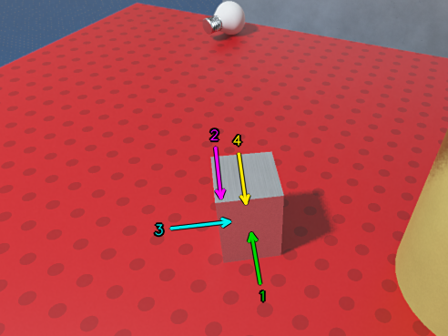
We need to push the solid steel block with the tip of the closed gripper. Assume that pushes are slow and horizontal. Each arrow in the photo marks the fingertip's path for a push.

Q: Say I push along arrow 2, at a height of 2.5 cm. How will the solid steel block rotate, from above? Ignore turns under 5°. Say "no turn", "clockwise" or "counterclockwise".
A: counterclockwise
